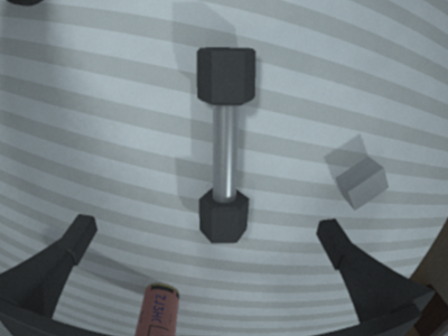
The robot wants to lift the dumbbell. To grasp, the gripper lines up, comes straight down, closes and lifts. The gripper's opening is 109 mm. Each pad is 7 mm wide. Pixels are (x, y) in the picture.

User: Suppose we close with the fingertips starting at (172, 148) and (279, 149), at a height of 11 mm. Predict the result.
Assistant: It's held firmly, and lifts cleanly.
